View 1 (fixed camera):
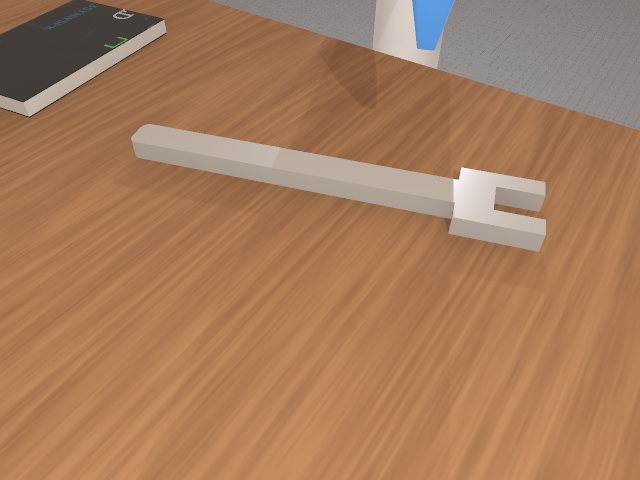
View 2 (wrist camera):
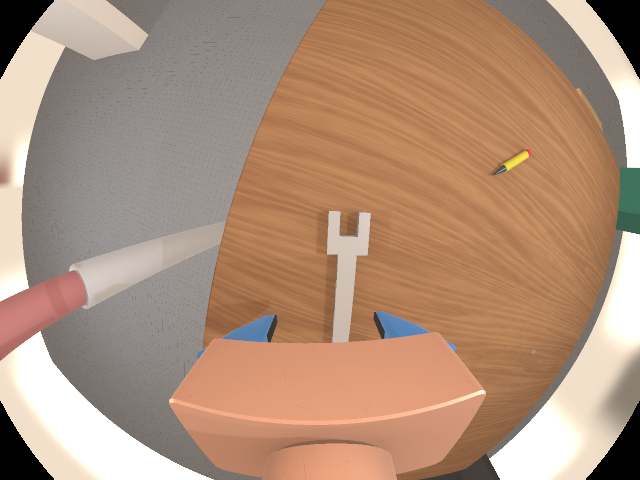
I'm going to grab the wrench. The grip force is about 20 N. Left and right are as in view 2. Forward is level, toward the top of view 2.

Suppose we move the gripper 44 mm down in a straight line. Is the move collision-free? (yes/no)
yes
